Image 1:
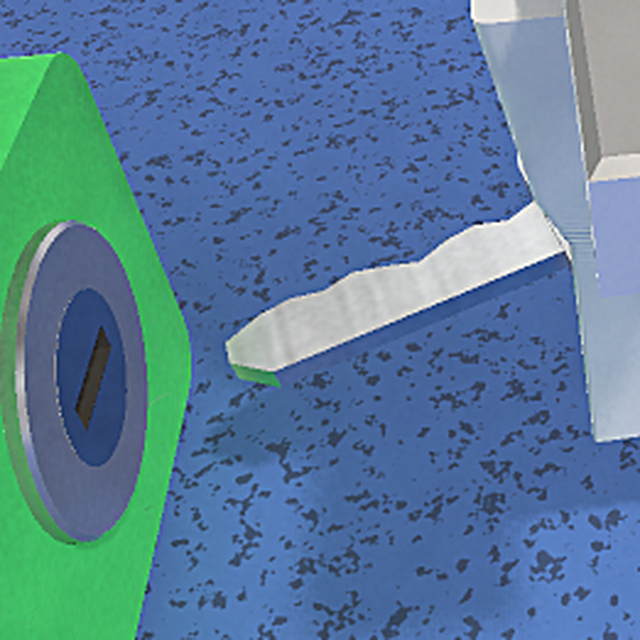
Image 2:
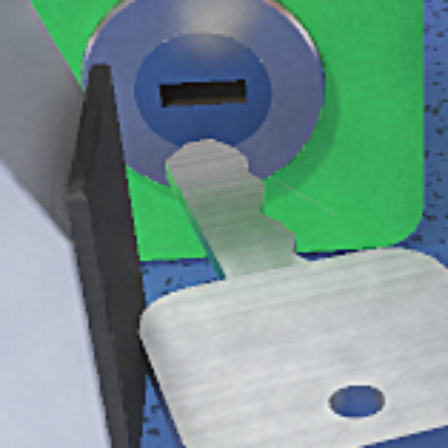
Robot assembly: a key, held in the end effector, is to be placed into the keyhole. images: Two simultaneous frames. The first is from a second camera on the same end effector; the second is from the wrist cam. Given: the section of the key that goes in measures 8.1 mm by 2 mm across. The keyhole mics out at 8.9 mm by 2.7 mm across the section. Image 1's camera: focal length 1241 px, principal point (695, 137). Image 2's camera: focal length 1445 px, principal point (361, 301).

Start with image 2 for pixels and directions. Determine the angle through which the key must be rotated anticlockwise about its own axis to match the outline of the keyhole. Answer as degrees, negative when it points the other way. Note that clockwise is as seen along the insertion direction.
0

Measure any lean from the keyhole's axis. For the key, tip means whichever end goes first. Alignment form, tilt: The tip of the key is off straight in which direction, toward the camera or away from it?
The tip is off straight by 9° away from the camera.

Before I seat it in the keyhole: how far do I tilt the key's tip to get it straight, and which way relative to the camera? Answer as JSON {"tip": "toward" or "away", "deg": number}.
{"tip": "toward", "deg": 9}

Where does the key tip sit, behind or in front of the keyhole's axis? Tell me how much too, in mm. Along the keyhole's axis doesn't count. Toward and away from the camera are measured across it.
0.2 mm behind

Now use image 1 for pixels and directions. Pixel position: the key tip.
(232, 360)

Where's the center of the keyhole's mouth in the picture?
(93, 376)

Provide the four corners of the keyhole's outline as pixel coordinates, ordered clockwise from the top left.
(100, 324), (110, 347), (85, 431), (74, 408)

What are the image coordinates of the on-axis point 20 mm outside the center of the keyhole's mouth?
(349, 344)

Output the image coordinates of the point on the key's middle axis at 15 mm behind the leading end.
(410, 287)

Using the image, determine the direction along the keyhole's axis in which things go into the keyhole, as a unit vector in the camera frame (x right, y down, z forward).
[-0.99, 0.11, -0.10]

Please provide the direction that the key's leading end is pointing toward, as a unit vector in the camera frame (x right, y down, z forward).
[-0.90, 0.36, -0.24]

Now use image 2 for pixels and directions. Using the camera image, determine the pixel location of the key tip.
(200, 150)

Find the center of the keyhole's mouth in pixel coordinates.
(203, 93)

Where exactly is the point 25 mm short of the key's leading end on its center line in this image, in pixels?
(270, 269)

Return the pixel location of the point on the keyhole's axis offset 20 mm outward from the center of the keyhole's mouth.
(196, 202)

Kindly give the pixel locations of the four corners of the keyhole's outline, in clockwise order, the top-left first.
(158, 83), (245, 79), (247, 102), (161, 107)

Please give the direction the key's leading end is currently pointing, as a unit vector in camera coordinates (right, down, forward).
[-0.32, -0.48, 0.81]

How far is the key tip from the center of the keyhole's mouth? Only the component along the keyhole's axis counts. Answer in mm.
10.7 mm

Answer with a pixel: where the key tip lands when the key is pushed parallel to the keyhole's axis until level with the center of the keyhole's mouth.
(203, 94)

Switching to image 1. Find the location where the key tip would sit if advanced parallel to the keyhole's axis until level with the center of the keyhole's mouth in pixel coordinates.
(94, 378)
